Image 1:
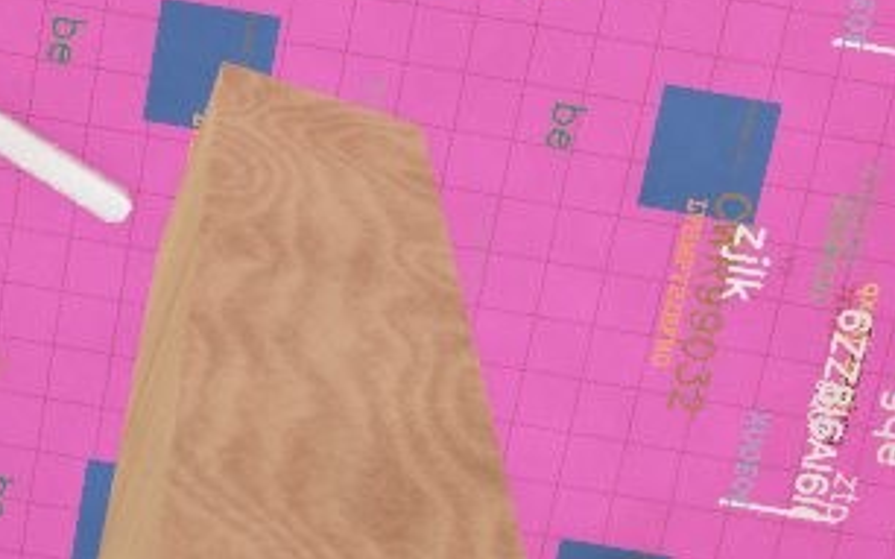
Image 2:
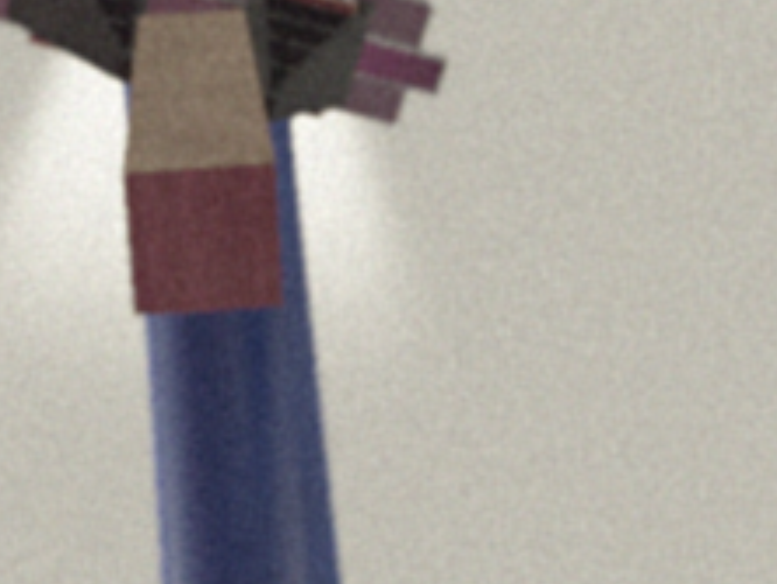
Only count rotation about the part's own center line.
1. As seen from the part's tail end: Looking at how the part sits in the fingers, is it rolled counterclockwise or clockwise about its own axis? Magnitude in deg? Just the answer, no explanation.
Clockwise, 19°
